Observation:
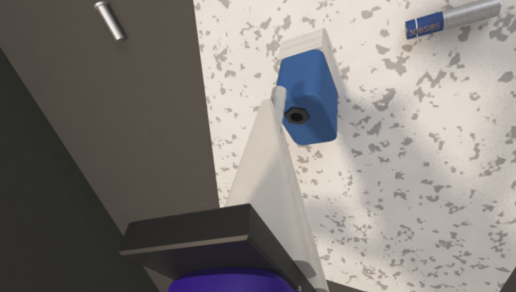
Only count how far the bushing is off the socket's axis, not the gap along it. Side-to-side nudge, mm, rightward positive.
11.7 mm
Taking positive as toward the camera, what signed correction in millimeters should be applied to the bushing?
-27.9 mm
